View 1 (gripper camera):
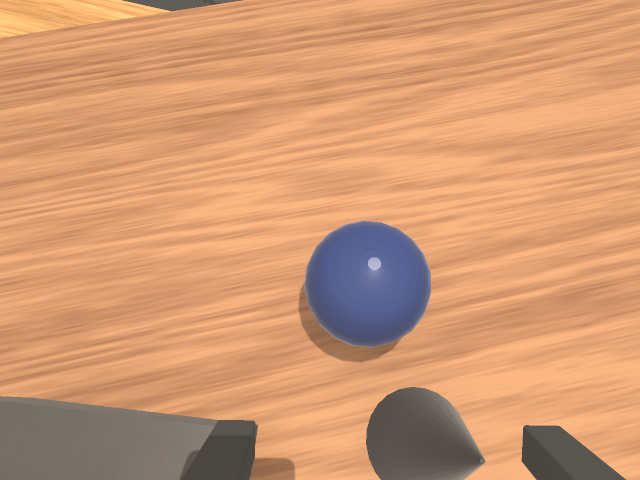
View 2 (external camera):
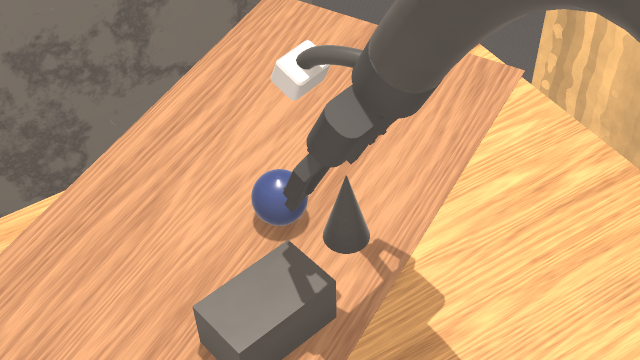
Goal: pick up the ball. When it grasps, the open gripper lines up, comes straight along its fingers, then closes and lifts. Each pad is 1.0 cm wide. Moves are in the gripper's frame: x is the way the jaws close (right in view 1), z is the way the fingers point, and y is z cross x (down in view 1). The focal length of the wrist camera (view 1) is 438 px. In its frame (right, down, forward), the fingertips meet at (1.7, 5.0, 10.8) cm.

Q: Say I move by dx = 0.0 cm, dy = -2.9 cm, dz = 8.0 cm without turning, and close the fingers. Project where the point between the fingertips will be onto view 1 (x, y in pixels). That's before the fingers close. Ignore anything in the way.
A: (361, 278)

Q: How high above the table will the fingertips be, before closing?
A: 3.2 cm

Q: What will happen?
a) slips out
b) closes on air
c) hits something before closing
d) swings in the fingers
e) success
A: e

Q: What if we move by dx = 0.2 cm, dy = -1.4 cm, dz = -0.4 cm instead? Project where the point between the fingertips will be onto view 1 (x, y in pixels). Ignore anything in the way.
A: (400, 391)

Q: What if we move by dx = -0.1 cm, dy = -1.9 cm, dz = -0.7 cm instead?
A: (392, 379)
